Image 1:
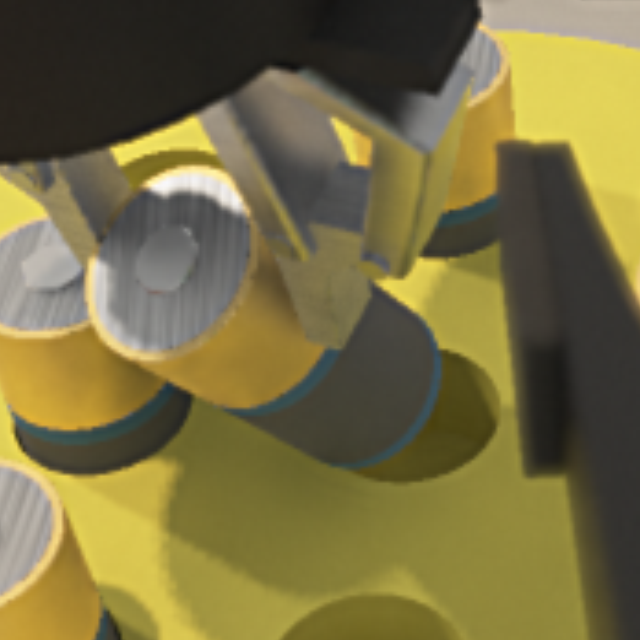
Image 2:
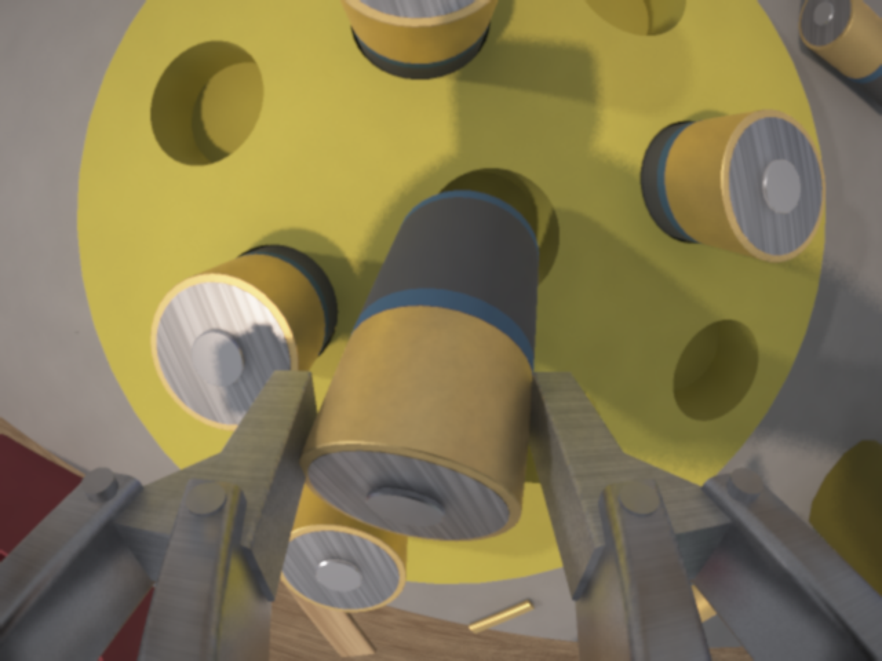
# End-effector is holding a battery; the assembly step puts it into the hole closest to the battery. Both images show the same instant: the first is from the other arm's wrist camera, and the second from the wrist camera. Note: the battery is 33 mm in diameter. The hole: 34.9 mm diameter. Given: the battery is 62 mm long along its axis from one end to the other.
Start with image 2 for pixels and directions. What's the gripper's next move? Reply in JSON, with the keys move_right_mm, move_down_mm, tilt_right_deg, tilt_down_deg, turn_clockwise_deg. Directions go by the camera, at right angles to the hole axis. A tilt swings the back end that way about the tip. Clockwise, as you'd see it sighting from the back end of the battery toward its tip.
{"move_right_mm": 7.1, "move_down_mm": -2.8, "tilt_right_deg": 12, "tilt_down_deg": -28, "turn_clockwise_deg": 0}
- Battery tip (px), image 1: (363, 384)
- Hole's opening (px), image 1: (409, 412)
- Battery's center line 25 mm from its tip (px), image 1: (292, 338)
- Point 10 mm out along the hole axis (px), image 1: (403, 376)
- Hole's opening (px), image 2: (492, 237)
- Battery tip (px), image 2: (467, 252)
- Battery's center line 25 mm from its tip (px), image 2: (449, 328)
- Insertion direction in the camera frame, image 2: [-0.03, -0.30, 0.95]
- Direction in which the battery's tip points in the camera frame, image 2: [0.18, -0.70, 0.69]
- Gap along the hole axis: 8.3 mm
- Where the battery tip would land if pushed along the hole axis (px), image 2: (464, 248)
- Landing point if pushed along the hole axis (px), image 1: (368, 413)
